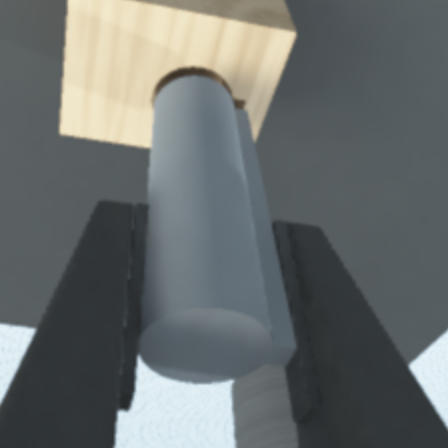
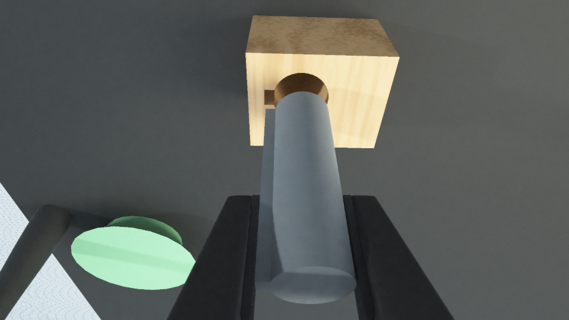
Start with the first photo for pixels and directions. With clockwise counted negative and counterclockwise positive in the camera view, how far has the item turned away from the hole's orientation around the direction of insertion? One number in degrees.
+2°

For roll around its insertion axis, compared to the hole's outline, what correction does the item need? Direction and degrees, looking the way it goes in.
Clockwise 2°

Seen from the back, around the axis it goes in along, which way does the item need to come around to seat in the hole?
Clockwise

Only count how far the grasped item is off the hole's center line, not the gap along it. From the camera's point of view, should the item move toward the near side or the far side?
Toward the far side.

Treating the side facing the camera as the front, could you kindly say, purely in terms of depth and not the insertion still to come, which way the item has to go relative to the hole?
Toward the back

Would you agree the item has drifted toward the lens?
Yes

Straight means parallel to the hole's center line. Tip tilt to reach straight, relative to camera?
2° toward the camera.

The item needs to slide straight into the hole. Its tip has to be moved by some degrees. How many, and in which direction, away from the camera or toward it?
2 degrees, toward the camera.

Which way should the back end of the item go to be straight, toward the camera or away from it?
Away from the camera, by 2°.
